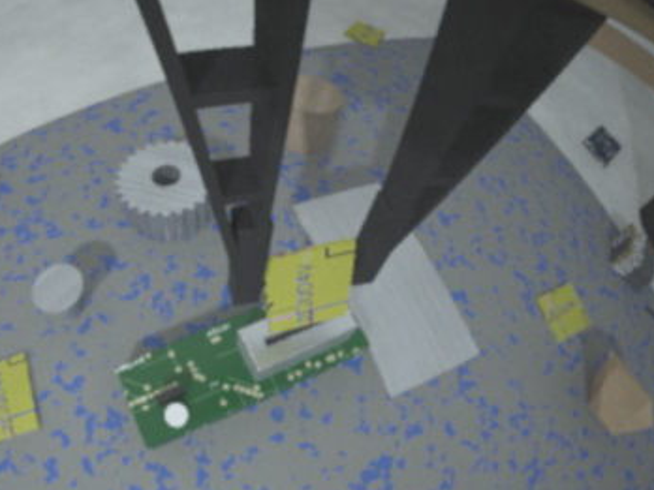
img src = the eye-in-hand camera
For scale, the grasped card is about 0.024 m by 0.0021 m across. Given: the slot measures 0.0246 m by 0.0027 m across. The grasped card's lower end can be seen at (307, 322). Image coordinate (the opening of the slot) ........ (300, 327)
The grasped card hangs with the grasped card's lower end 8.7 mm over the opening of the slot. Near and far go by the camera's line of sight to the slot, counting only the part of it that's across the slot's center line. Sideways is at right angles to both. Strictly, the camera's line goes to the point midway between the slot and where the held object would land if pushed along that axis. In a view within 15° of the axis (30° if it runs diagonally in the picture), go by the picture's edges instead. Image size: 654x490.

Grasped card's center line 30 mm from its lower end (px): (308, 254)
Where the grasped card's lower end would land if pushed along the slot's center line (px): (302, 332)
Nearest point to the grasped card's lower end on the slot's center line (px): (304, 316)
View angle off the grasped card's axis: 33°
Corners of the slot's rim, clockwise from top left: (264, 338), (330, 309), (334, 316), (268, 346)
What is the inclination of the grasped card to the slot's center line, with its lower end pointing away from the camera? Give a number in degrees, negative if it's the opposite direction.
-6
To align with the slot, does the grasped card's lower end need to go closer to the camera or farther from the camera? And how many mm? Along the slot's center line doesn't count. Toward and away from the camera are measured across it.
Farther, 1 mm
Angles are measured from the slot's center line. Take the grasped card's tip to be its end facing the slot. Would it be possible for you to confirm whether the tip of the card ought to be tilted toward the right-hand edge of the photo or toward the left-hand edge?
It ought to be tilted toward the left-hand edge.
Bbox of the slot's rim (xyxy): [264, 309, 334, 346]
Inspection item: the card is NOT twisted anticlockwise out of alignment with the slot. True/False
True
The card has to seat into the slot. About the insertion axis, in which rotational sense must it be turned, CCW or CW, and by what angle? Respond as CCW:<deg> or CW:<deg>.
CCW:13
